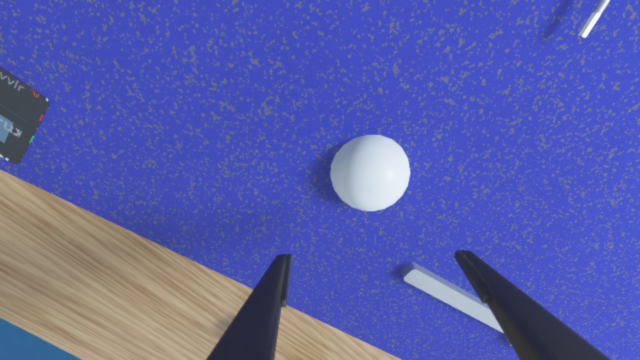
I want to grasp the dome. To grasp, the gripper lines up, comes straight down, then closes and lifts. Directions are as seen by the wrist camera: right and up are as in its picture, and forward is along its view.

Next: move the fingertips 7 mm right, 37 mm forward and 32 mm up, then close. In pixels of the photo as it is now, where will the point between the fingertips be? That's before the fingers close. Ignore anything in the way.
[373, 183]

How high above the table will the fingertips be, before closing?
15 mm

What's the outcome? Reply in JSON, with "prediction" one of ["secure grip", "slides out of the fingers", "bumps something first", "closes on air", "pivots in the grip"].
{"prediction": "slides out of the fingers"}
